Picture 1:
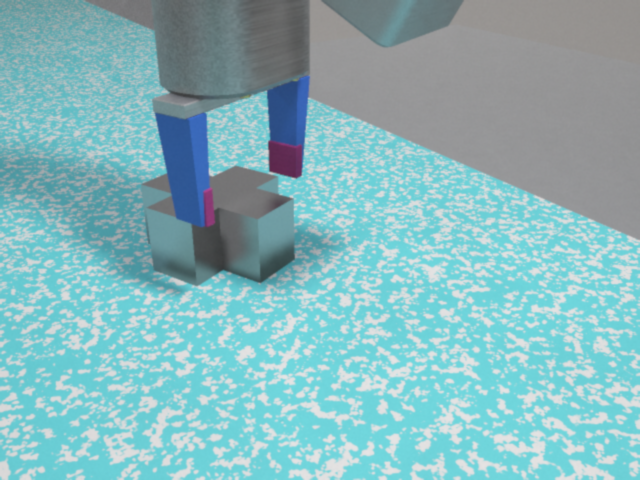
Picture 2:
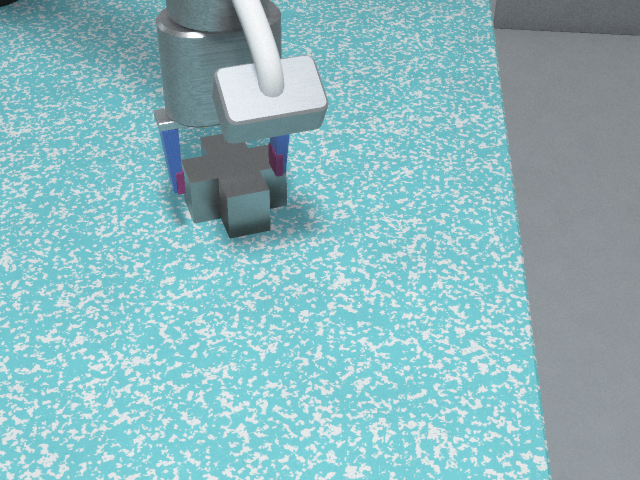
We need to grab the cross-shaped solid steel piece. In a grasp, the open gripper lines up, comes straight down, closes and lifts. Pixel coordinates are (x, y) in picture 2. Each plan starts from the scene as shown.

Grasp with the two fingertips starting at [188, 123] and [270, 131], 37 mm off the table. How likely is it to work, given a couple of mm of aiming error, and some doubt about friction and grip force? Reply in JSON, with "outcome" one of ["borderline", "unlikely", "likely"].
{"outcome": "unlikely"}

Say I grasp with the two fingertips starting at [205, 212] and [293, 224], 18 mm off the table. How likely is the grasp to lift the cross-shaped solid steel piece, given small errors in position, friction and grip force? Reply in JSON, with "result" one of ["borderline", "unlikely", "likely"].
{"result": "unlikely"}
